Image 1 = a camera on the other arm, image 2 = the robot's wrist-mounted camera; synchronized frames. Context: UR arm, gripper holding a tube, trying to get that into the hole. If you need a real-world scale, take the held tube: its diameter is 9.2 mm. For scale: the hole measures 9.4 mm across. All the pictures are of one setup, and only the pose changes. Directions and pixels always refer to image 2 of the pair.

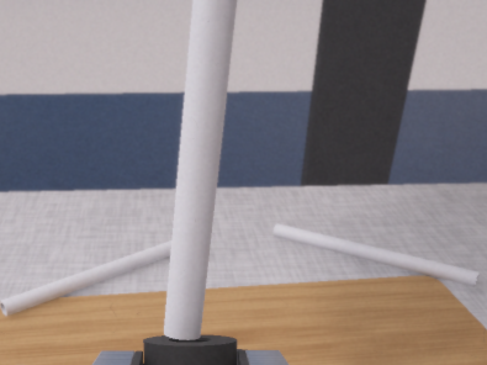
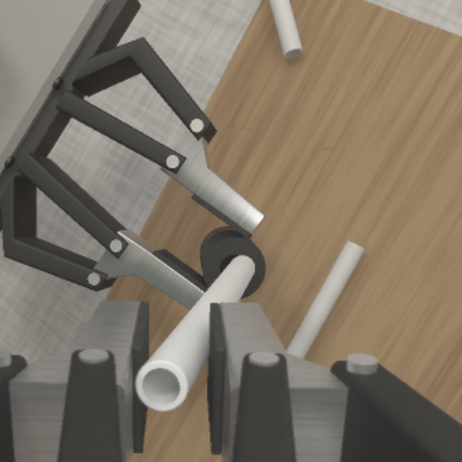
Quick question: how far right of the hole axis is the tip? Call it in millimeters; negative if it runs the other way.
2.9
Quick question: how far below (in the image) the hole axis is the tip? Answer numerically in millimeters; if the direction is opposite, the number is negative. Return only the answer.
-0.4

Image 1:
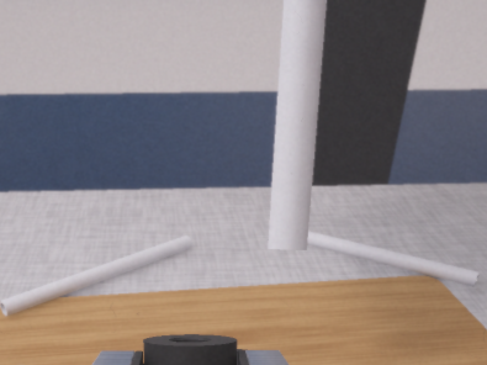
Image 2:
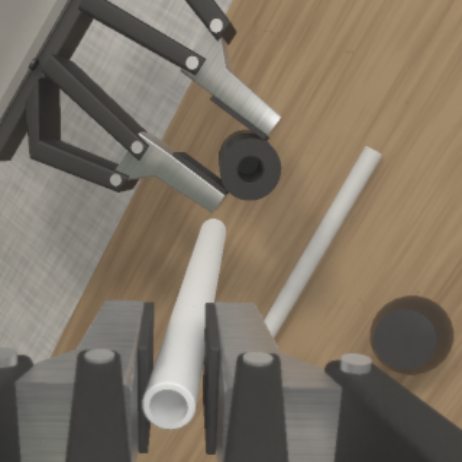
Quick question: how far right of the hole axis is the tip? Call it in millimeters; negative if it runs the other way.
-13.7
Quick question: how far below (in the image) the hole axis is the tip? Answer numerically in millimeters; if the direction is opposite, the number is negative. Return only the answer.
18.7
